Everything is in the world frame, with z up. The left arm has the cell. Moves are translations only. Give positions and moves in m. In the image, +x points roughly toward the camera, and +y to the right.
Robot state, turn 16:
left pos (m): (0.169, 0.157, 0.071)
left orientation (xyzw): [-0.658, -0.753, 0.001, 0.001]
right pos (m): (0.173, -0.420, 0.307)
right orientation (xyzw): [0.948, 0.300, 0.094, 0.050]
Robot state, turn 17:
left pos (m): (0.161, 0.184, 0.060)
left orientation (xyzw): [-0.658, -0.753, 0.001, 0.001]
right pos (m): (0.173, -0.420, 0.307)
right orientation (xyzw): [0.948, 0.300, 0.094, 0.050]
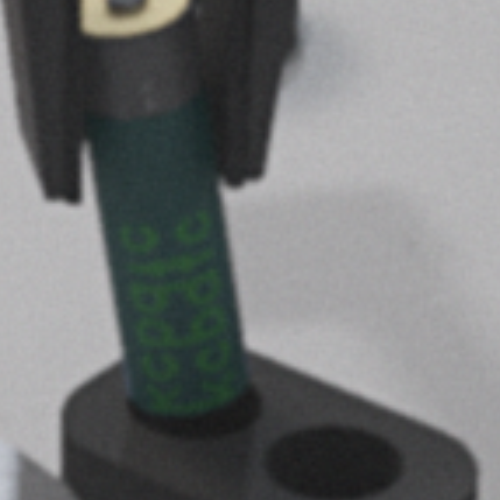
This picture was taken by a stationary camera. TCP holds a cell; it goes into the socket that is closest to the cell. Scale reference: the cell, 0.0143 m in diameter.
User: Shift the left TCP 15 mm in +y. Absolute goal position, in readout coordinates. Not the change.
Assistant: (0.161, 0.199, 0.060)

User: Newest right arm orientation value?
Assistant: [0.948, 0.300, 0.094, 0.050]
